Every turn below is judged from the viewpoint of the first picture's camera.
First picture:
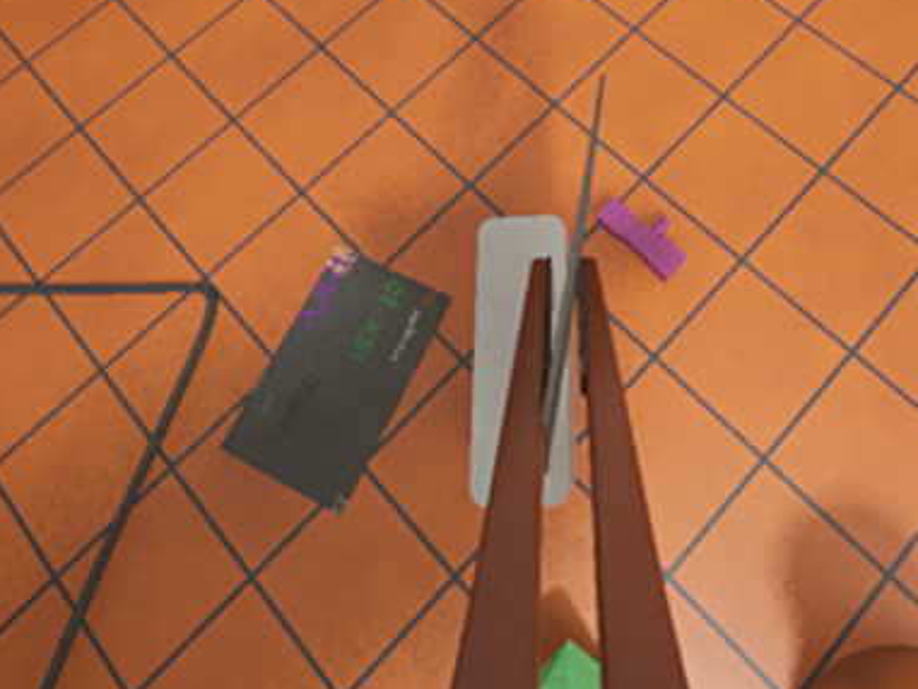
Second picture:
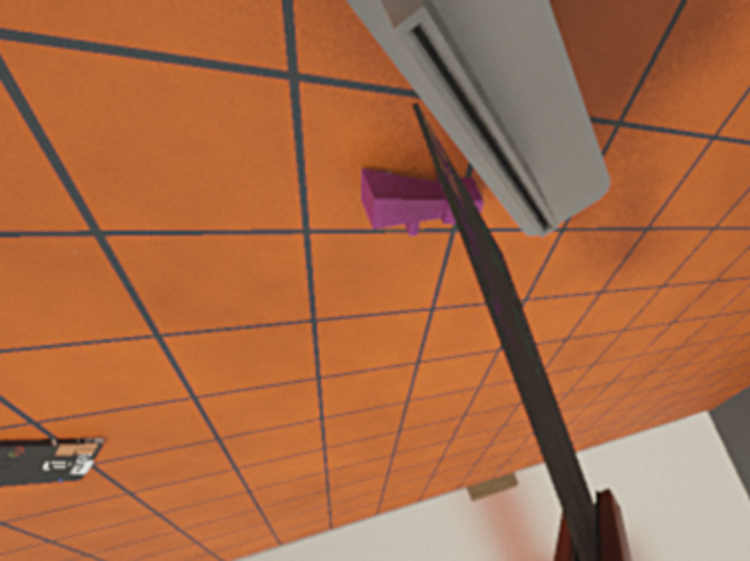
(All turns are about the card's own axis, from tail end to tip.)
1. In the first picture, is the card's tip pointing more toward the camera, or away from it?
away

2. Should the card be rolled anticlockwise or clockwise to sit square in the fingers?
anticlockwise

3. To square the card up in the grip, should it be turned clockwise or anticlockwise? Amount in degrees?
anticlockwise, 9.8°
